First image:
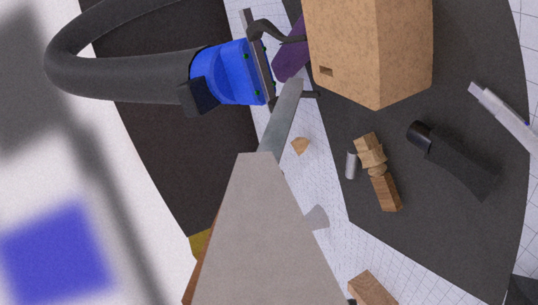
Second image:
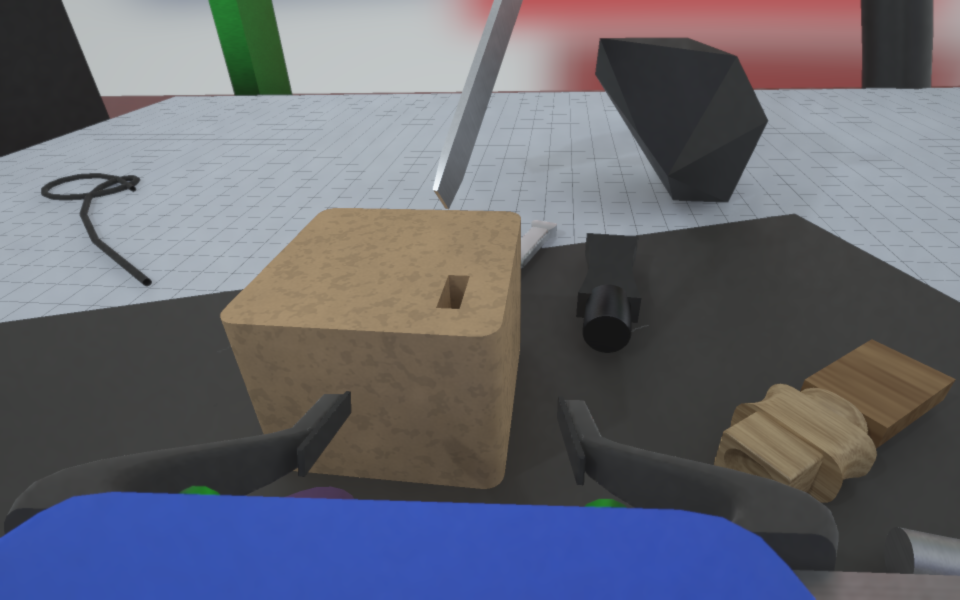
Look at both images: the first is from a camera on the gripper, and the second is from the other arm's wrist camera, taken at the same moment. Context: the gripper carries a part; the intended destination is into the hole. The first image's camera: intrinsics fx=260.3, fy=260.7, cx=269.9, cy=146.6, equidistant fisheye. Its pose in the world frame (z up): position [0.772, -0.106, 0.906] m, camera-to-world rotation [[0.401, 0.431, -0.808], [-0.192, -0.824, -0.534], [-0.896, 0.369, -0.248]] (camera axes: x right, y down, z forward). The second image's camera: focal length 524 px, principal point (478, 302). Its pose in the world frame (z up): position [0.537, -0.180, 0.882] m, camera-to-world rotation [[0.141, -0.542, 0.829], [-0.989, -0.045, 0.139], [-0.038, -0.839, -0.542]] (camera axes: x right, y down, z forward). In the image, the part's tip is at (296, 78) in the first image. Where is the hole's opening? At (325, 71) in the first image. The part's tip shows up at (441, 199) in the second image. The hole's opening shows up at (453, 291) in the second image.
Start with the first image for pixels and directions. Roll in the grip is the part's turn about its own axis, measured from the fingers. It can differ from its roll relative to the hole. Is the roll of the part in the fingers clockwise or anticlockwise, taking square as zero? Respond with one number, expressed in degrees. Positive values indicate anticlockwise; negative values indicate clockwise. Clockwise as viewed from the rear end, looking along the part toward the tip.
+5
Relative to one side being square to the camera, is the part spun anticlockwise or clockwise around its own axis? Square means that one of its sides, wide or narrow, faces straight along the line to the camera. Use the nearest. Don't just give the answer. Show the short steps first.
Across its tip, its midline runs from (289, 78) to (303, 78)
Square to the camera, that would run from (289, 75) to (303, 81)
So it's rolled about 22° anticlockwise
Final answer: Anticlockwise
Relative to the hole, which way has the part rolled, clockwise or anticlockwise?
Clockwise
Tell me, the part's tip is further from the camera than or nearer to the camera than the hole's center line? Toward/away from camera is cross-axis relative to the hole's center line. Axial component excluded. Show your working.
The first image: tip at (296, 78), hole at (325, 71)
The second image: tip at (441, 199), hole at (453, 291)
Let g be the gap along the axis, d the offset away from the first image's camera, and s the offset downward in the first image
s ≈ -1.0 mm
In the first image it looks 18.0 mm out along the axis: 0.85 g + 0.52 d = 18.0
In the second image it looks 19.5 mm out along the axis: 0.85 g - 0.52 d + 0.07 s = 19.5
Solving: g = 22.1 mm, d = -1.5 mm
Final answer: Nearer
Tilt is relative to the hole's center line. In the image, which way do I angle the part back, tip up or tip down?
Tip down
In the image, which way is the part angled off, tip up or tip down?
Tip up
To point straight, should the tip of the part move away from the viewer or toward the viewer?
toward
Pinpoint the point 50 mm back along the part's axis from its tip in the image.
(274, 138)
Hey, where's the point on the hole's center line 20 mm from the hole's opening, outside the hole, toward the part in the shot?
(298, 79)
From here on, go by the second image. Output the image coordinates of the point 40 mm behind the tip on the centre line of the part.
(494, 42)
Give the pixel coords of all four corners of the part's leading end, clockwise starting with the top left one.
(432, 189), (437, 190), (448, 209), (445, 208)
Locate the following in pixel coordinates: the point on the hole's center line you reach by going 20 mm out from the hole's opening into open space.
(447, 211)
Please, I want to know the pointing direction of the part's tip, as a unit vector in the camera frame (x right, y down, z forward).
[-0.29, 0.94, -0.20]
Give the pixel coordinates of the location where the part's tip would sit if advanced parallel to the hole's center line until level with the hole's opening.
(448, 288)
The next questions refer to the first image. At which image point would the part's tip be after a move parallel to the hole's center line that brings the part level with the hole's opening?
(326, 69)
